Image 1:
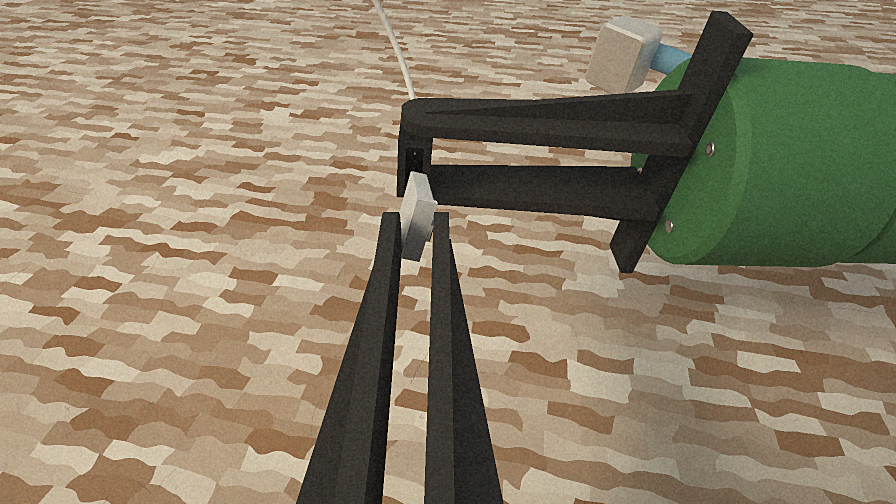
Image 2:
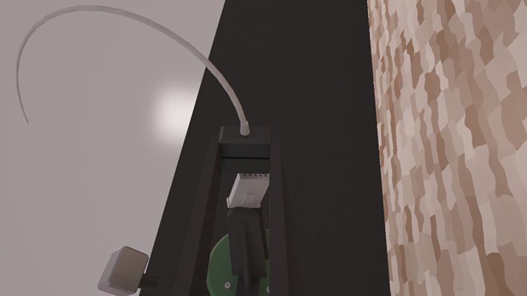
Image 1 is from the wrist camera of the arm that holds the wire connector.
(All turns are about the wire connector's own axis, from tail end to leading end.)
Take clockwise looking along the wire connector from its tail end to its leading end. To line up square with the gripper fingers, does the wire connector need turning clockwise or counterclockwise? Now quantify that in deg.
counterclockwise, 17°
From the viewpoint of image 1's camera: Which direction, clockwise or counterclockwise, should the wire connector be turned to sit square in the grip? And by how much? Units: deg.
counterclockwise, 17°
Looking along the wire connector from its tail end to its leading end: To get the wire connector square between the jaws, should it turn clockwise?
no
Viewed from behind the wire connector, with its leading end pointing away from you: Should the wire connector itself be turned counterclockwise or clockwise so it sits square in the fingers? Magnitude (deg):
counterclockwise, 17°
